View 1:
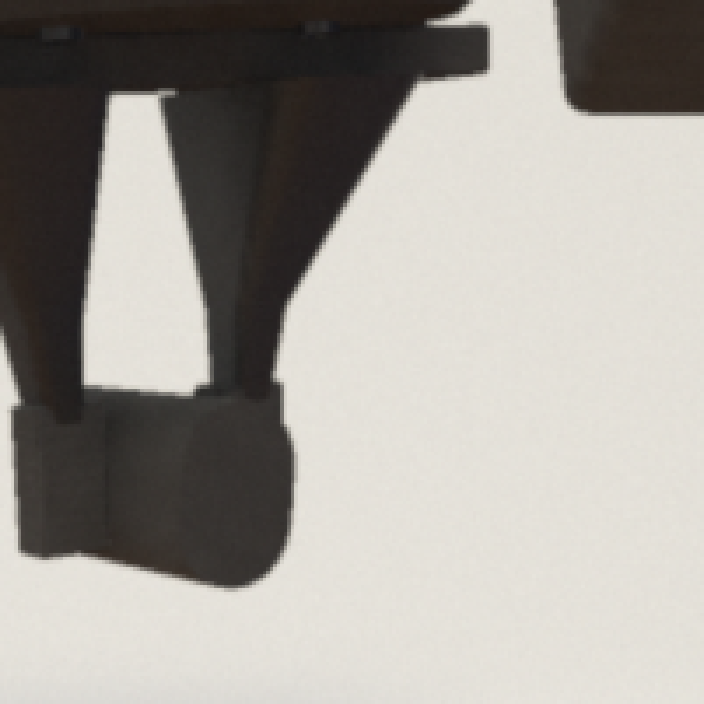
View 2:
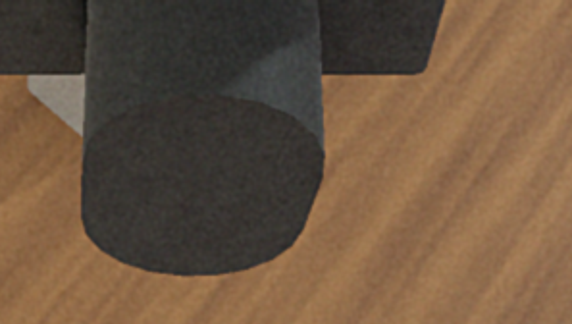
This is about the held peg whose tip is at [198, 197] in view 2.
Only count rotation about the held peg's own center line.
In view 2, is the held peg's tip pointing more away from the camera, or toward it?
Toward
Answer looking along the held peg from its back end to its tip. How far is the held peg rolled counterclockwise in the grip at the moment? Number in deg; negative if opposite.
+6
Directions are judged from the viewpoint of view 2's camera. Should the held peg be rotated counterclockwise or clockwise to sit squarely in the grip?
Counterclockwise
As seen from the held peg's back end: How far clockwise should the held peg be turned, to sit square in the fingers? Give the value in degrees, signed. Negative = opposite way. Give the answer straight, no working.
+6
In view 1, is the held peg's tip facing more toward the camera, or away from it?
Toward
